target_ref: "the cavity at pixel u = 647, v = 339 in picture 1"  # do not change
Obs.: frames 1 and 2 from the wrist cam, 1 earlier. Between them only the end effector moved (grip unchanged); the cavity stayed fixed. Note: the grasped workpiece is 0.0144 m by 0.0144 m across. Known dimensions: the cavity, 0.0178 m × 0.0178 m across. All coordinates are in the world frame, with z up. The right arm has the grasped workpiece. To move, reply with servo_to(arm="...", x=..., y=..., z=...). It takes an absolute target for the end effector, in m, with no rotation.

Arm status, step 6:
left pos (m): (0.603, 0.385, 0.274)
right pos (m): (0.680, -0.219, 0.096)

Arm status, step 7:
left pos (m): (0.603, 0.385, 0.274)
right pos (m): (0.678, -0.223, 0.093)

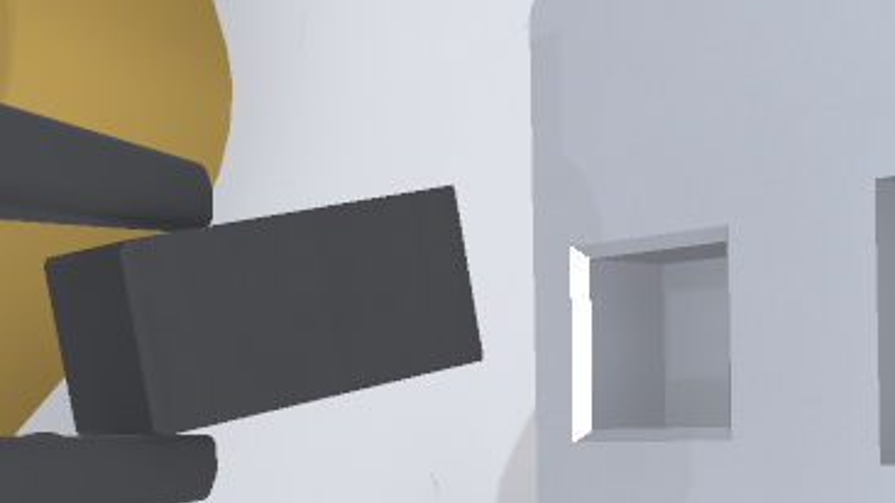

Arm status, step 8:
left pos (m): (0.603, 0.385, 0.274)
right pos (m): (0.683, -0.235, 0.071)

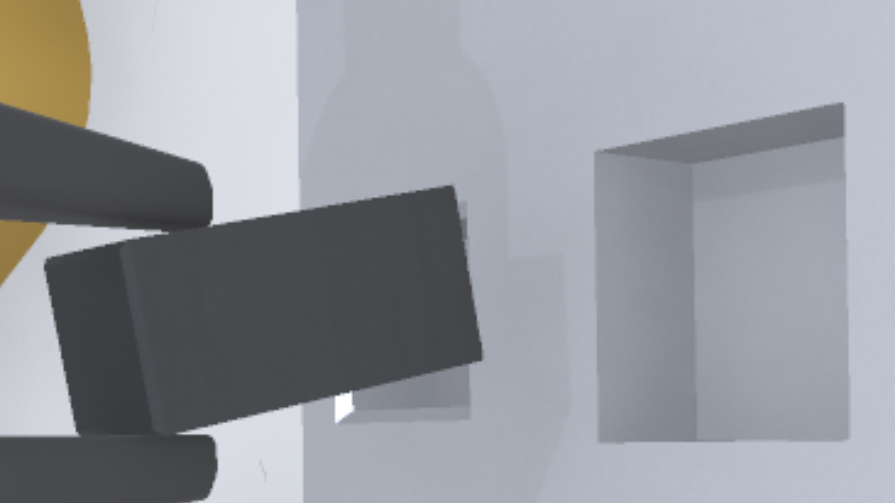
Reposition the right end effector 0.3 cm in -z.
servo_to(arm="right", x=0.683, y=-0.235, z=0.068)
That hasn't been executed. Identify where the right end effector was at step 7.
(0.678, -0.223, 0.093)
